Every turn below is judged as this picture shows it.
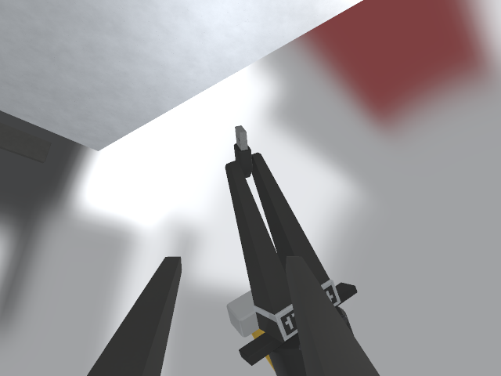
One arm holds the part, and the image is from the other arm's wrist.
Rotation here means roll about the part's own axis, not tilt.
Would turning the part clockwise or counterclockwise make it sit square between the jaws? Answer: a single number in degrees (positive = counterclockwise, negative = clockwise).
18
